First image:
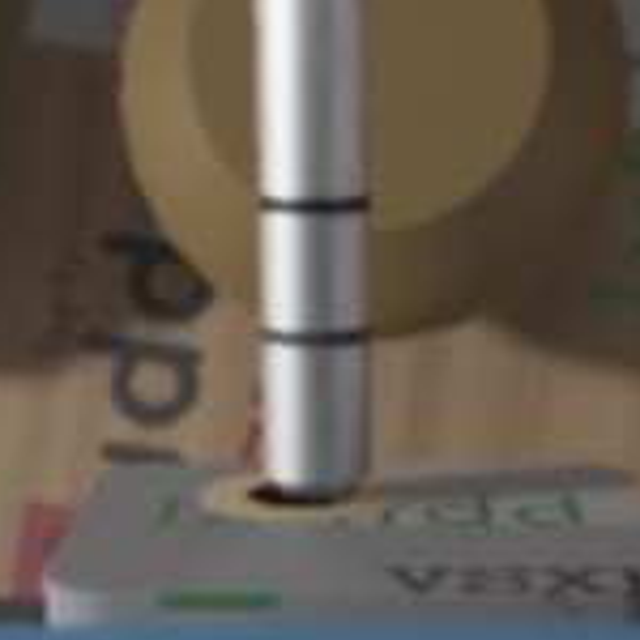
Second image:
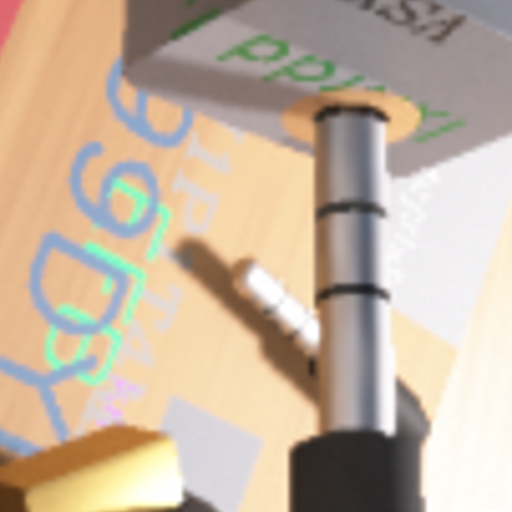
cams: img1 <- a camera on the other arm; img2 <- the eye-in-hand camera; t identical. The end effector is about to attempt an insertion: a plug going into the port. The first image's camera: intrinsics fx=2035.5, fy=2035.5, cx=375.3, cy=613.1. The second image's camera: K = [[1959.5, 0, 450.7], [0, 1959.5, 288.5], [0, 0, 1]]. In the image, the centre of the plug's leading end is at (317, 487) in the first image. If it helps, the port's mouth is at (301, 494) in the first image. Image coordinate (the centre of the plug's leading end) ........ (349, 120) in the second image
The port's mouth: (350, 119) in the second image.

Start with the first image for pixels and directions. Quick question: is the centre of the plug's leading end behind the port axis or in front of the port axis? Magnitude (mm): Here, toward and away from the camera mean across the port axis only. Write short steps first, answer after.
The first image: tip at (317, 487), port at (301, 494)
The second image: tip at (349, 120), port at (350, 119)
Let g be the gap along the axis, d the offset away from the first image's camera, and s the offset to the right in the first image
s ≈ 1.0 mm
In the first image it looks 0.5 mm out along the axis: 0.97 g + 0.25 d = 0.5
In the second image it looks -0.2 mm across the axis (right is positive): -0.69 d - 0.73 s = -0.2
Solving: g = 0.7 mm, d = -0.8 mm
Final answer: In front, 0.8 mm
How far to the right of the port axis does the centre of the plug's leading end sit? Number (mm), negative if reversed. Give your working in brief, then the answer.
Tip at (317, 487), port at (301, 494)
Gap along the axis ≈ 0.7 mm
Pushed straight in, it lands at (317, 498)
Its miss has a component of 16.7 px to the right
Scale that way ≈ 16.54 px/mm
Offset = 16.7 / 16.54 = 1.0 mm
Final answer: 1.0
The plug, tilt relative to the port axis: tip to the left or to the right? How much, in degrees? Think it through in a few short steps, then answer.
Tip at (317, 487)
20 mm back along its center line: (314, 147)
If it were straight, that would be at (314, 147)
The difference has a component of 0.0 px to the right
At about 17.5 px/mm, that's 0.0 / 17.5 = 0.0 mm
Its rear end leans asin(0.0 / 20) = 0° that way
Final answer: 0°
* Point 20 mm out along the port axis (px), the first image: (297, 158)
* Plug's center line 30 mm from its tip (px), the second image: (356, 449)
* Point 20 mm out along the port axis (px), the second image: (355, 332)
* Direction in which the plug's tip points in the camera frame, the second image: [-0.04, -0.94, 0.35]
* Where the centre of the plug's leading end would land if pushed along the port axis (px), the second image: (348, 113)
